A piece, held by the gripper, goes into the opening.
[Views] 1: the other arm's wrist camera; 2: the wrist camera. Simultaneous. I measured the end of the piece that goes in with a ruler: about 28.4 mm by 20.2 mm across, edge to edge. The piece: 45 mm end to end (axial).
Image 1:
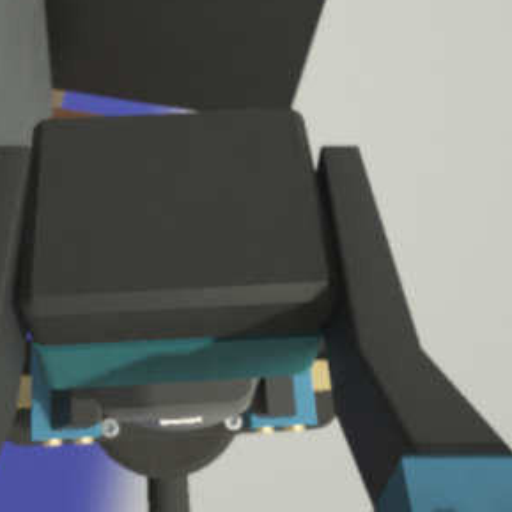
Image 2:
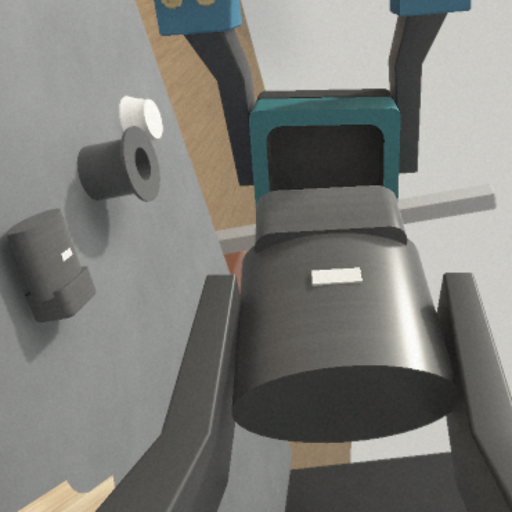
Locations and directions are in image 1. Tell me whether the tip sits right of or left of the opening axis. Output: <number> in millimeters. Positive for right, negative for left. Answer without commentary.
0

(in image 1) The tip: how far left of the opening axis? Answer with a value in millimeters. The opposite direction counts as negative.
0

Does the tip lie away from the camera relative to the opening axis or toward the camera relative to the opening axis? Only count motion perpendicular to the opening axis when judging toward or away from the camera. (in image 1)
away

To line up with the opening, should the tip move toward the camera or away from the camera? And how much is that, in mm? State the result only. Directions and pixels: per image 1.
toward, 3 mm

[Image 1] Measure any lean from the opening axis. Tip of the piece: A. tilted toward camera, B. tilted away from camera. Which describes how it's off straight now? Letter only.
A

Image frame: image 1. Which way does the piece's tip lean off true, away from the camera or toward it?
Toward

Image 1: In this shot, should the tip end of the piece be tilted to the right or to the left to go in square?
It should be tilted to the right.

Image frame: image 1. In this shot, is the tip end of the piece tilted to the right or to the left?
It's tilted to the left.
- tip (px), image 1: [172, 348]
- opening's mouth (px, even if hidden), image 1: [174, 284]
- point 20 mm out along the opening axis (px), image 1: [173, 341]
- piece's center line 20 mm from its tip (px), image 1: [176, 367]
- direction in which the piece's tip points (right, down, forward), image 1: [-0.04, -0.49, -0.87]
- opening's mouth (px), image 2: [325, 166]
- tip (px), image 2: [326, 226]
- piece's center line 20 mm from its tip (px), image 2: [334, 290]
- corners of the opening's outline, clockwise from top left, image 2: [265, 126], [384, 123], [383, 203], [270, 205]
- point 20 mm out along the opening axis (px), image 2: [326, 195]
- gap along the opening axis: 30 mm
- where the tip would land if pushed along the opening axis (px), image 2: [326, 176]
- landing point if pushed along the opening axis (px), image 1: [172, 267]

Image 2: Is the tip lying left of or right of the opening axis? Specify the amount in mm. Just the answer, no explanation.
0 mm
